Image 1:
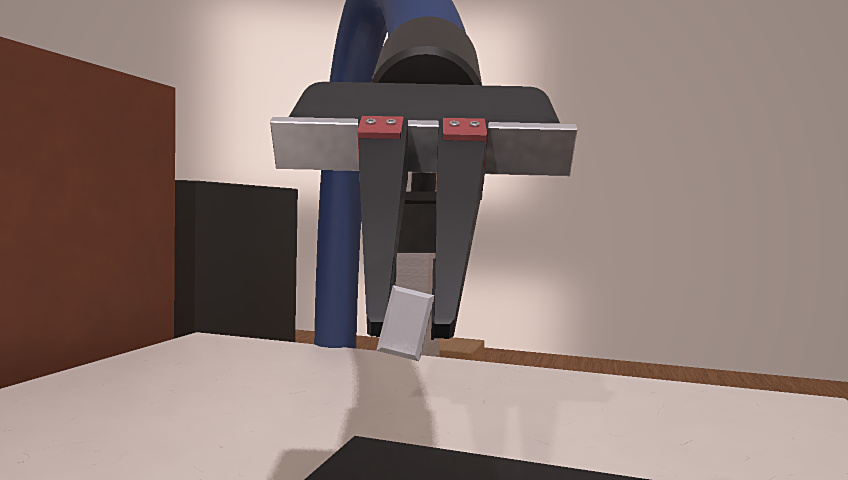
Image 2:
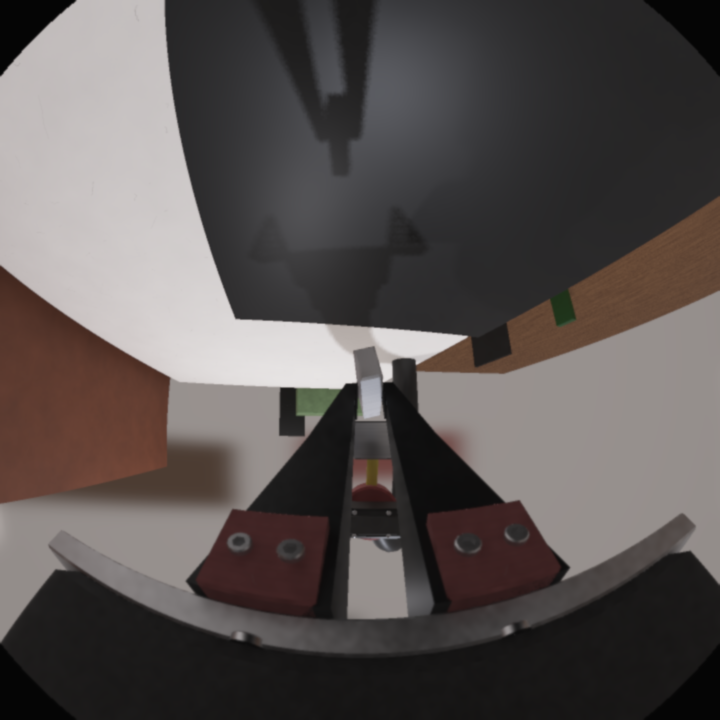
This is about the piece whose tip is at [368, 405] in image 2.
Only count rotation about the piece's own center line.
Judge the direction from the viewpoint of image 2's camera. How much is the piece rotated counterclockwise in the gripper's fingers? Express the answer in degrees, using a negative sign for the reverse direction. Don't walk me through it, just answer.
12
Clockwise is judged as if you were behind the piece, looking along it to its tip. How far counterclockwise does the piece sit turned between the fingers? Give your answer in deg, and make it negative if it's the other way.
12
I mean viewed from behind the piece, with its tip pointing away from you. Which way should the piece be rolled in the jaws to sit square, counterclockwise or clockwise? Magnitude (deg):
12° clockwise
